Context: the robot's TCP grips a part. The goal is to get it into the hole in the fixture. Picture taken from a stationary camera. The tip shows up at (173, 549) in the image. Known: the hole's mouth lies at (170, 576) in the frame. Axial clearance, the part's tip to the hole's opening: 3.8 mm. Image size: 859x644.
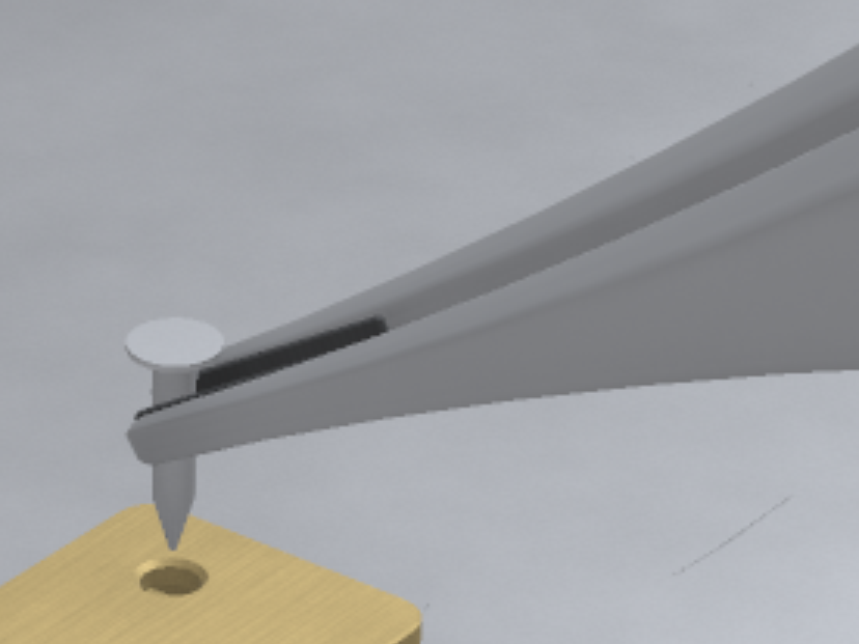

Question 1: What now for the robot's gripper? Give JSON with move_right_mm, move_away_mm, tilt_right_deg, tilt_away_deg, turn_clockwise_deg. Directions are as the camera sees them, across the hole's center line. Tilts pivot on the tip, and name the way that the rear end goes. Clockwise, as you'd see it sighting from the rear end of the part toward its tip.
{"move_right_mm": -0.3, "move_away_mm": -0.9, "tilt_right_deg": 0, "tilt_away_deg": 2, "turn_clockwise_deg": 0}
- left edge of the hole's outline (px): (139, 576)
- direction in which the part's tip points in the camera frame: [0.06, 0.84, 0.53]
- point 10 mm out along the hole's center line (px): (171, 513)
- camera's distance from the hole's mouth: 57.9 cm
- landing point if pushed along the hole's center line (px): (172, 573)
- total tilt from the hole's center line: 2°
